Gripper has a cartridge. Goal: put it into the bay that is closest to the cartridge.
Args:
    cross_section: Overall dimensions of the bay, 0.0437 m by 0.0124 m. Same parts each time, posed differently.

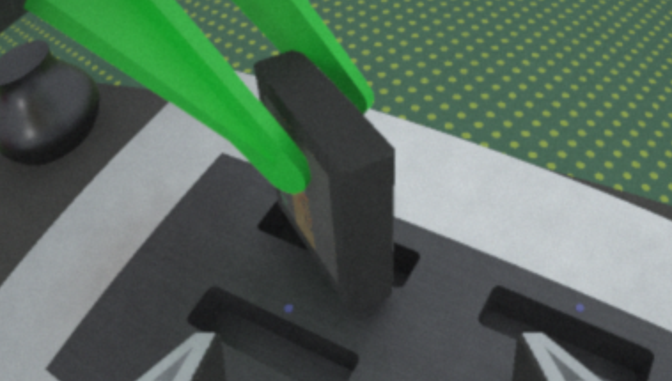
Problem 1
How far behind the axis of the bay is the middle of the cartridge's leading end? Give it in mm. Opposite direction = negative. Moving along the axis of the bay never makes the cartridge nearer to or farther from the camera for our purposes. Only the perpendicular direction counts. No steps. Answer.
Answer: -2
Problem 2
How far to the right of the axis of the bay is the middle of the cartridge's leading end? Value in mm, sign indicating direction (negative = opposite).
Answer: -1

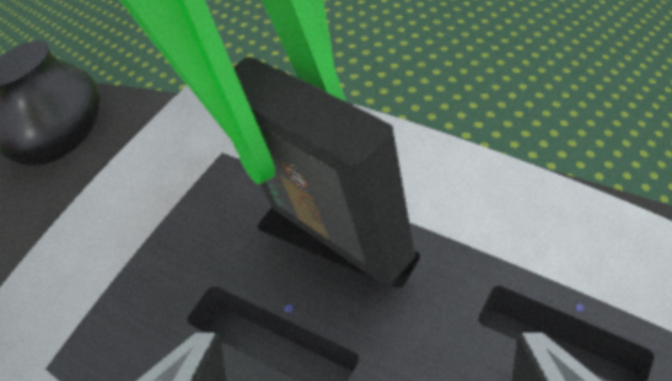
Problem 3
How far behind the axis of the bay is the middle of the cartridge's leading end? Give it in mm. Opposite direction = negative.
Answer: 2
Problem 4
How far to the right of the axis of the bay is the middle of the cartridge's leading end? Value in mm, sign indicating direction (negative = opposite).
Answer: 1
